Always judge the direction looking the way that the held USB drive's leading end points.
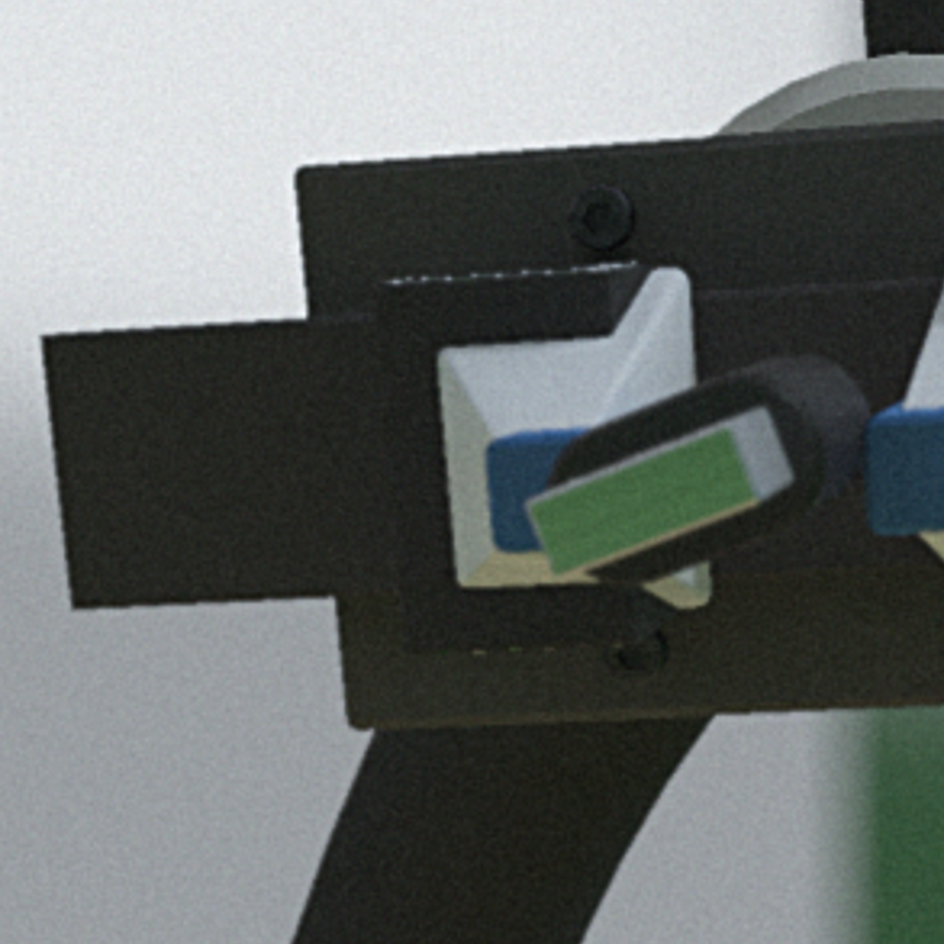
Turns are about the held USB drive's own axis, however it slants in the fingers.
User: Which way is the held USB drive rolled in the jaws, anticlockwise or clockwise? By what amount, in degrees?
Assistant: Clockwise, 18°
